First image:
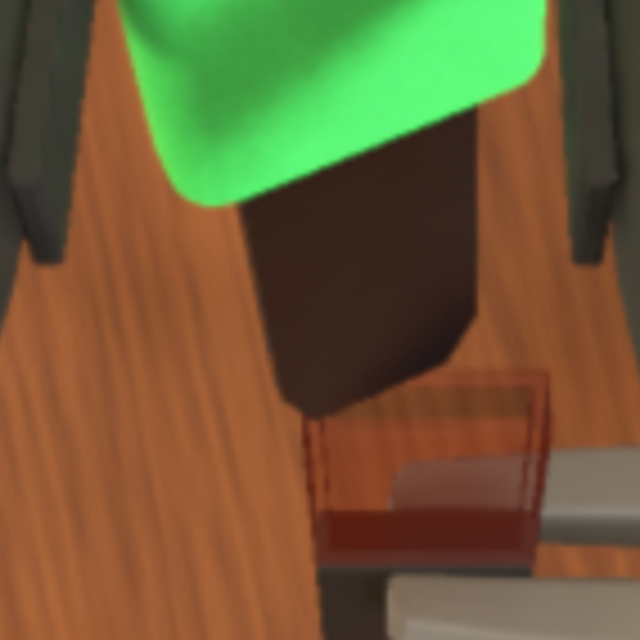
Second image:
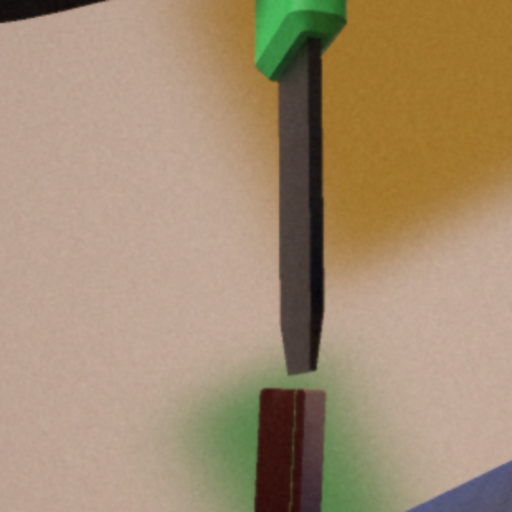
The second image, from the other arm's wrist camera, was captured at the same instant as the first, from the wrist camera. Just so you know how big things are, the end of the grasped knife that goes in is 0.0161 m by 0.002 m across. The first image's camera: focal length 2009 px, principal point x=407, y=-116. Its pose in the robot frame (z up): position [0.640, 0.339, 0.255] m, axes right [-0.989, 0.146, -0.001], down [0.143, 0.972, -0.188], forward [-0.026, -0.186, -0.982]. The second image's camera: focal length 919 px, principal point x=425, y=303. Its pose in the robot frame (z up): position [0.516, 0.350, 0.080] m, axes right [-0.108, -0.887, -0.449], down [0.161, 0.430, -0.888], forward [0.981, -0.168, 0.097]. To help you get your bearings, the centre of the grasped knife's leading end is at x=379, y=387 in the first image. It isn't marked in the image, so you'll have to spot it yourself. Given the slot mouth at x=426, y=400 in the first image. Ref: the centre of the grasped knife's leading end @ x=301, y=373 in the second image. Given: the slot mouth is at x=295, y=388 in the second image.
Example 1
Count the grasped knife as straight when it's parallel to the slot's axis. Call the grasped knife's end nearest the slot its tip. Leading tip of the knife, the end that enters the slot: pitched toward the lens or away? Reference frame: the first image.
Away
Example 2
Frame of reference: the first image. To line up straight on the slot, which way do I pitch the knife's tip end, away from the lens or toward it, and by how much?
Toward the lens, 3°
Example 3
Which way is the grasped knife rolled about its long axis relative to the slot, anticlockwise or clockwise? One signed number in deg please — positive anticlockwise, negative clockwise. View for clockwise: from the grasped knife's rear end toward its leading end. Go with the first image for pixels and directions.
+24
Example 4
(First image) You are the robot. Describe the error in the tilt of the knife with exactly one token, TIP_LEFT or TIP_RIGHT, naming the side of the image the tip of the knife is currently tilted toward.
TIP_RIGHT
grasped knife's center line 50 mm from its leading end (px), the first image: x=346, y=63
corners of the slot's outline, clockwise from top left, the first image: x=320, y=383, x=532, y=383, x=534, y=417, x=319, y=417
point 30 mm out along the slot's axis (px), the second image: x=305, y=169
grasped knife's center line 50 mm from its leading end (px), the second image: x=298, y=27
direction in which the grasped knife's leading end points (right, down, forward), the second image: [0.03, 0.99, -0.12]
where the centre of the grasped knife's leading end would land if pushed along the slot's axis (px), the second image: x=300, y=389
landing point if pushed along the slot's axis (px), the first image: x=379, y=399
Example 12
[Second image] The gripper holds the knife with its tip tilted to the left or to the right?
The tip is tilted to the right.
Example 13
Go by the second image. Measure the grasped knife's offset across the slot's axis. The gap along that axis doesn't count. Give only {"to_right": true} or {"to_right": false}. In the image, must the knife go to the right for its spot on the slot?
{"to_right": false}
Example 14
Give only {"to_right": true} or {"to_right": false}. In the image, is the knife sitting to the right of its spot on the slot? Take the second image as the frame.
{"to_right": true}
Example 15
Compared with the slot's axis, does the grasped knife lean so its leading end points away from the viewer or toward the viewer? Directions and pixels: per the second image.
toward
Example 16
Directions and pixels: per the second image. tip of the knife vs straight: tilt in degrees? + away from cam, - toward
-2°
